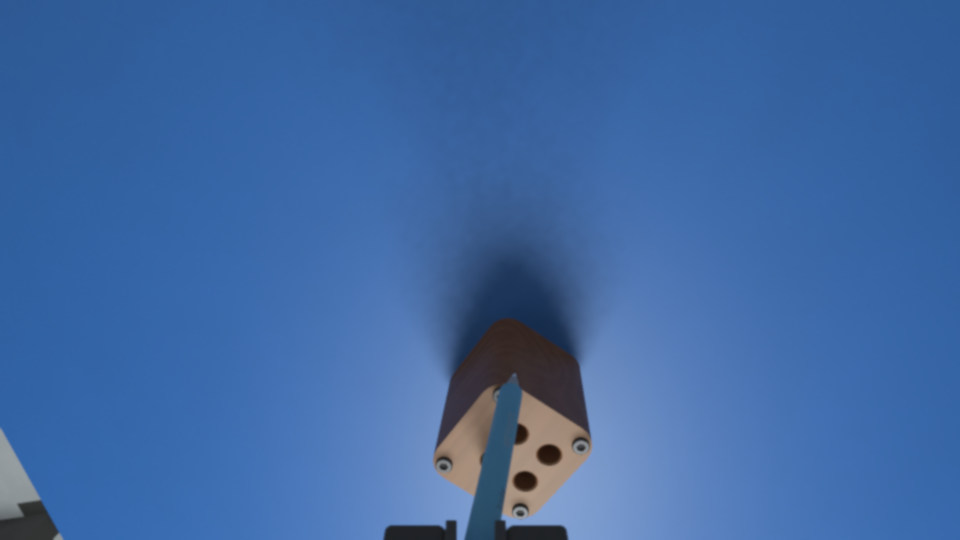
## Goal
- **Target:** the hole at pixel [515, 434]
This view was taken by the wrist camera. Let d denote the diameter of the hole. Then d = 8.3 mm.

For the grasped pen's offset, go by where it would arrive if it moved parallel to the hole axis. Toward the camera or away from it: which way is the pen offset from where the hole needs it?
Toward
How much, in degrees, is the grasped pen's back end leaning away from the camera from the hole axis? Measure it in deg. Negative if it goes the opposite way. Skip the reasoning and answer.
0
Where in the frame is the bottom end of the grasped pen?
x=514, y=374
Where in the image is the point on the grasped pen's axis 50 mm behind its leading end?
x=495, y=469
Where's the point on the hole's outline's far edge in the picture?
x=515, y=443
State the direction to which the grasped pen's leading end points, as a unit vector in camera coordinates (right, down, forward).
[0.16, -0.35, 0.92]
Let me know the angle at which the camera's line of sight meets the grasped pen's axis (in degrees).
30 degrees
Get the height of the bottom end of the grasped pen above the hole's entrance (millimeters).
1.9 mm
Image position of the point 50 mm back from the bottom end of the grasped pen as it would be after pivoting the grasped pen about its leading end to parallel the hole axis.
x=511, y=470
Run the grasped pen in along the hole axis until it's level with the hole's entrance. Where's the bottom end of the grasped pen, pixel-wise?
x=514, y=371
